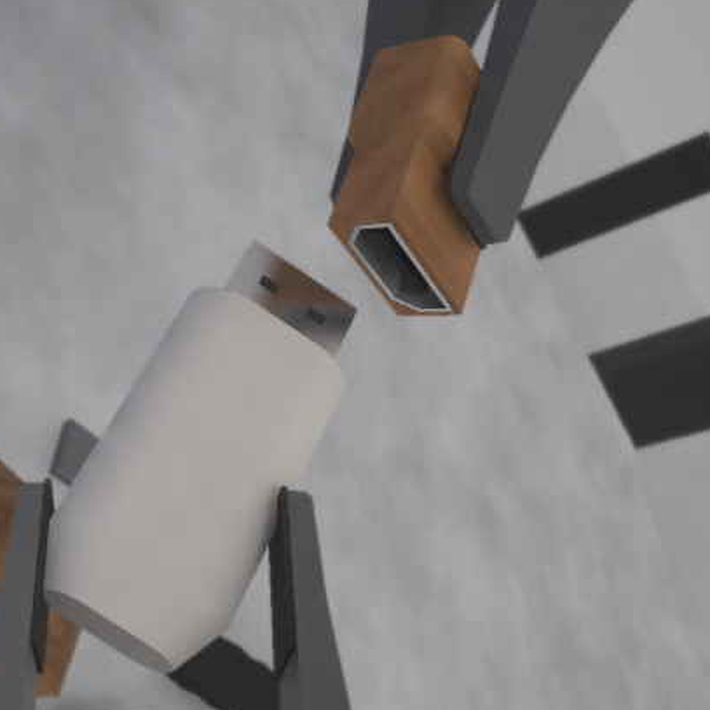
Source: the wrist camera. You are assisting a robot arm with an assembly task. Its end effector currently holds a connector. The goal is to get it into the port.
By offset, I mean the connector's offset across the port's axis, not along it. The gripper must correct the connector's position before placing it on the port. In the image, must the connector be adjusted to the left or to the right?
To the right

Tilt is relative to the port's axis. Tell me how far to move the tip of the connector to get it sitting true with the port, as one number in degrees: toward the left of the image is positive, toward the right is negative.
6°

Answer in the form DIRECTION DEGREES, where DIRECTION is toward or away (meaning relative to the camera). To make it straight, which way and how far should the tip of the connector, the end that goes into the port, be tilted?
toward 8

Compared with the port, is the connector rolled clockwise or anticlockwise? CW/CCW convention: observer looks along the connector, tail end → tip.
anticlockwise

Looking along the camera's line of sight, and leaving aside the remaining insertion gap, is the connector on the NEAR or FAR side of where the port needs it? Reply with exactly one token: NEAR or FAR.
FAR

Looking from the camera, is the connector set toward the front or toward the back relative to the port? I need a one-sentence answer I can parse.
It is set toward the back.
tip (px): (298, 282)
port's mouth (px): (396, 270)
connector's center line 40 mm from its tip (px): (133, 584)
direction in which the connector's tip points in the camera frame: [0.45, -0.73, 0.51]
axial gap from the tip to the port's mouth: 1.3 mm
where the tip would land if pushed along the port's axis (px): (302, 272)
